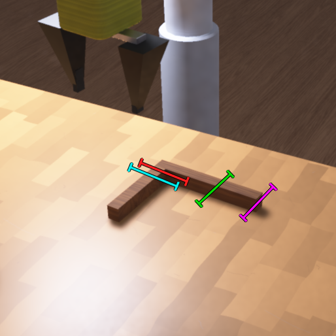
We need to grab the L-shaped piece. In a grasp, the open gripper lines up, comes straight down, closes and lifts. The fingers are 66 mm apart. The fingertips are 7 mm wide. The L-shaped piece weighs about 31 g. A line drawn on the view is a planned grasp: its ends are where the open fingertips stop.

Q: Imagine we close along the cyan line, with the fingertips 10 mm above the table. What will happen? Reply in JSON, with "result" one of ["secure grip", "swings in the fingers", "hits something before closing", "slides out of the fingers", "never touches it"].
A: {"result": "secure grip"}
